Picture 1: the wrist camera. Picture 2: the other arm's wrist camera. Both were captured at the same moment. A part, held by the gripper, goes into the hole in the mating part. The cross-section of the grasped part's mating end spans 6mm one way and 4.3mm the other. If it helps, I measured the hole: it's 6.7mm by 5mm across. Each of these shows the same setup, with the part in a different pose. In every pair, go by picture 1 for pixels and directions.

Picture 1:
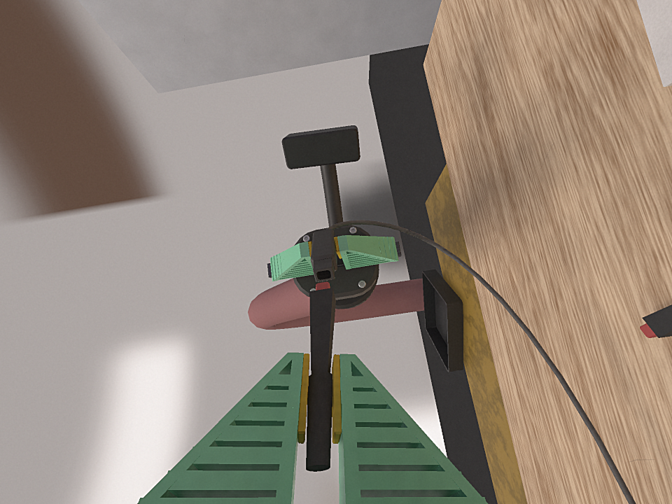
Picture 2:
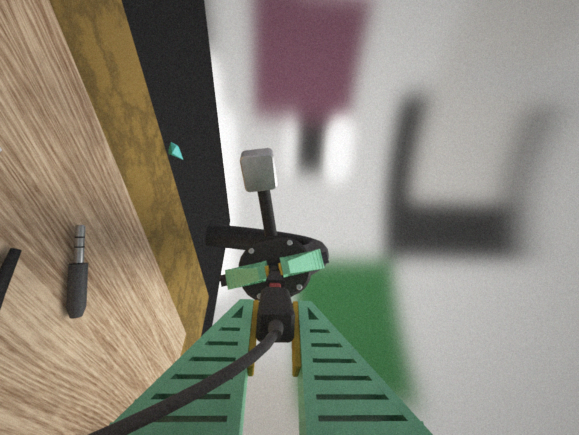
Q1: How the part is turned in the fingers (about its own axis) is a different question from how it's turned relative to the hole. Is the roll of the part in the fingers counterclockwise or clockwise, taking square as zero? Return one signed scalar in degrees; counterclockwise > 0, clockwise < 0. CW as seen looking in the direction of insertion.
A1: 15
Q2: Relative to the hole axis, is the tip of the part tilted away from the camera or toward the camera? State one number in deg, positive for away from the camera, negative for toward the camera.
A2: 0
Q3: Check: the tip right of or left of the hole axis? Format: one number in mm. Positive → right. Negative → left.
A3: -0.2
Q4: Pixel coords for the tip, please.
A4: [323, 286]
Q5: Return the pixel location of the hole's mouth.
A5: [323, 275]
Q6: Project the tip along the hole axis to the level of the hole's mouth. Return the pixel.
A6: [323, 275]
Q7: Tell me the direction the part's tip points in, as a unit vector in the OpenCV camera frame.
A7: [-0.02, -0.53, 0.85]

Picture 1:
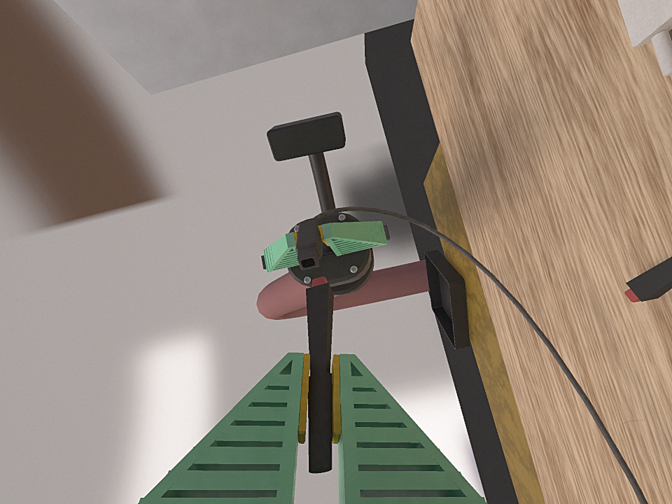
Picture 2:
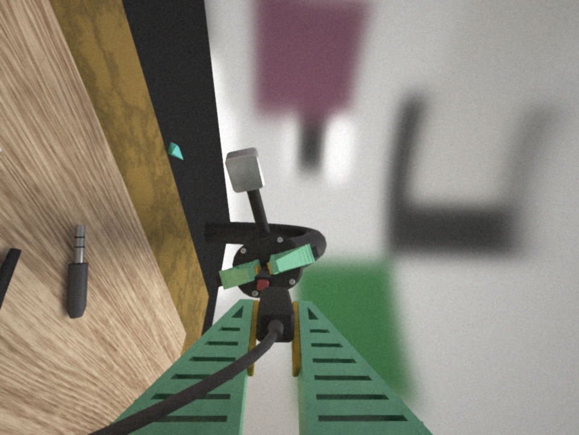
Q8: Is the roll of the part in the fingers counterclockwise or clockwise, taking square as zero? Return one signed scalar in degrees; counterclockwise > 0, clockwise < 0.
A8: 22
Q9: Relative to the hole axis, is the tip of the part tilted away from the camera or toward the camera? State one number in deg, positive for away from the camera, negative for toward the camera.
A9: -2
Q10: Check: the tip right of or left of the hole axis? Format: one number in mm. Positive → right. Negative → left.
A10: 5.8
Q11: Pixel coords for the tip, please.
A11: [319, 280]
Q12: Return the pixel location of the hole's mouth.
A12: [308, 263]
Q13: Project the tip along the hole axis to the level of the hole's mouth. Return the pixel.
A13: [320, 260]
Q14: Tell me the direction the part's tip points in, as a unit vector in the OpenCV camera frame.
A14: [-0.05, -0.59, 0.81]
